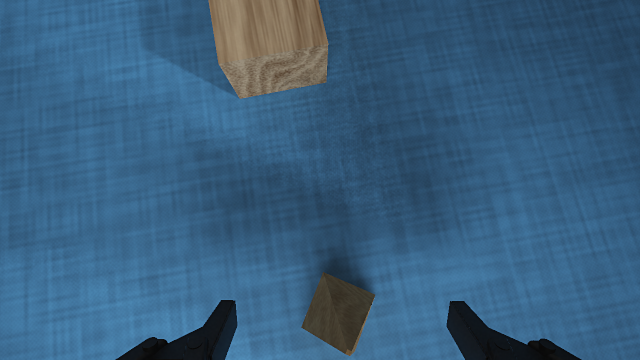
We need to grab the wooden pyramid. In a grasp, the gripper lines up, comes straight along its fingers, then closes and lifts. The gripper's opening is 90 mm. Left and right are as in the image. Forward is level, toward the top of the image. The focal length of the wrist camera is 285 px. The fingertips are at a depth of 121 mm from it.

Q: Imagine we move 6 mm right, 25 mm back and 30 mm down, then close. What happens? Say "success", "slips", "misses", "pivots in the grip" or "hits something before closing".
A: slips
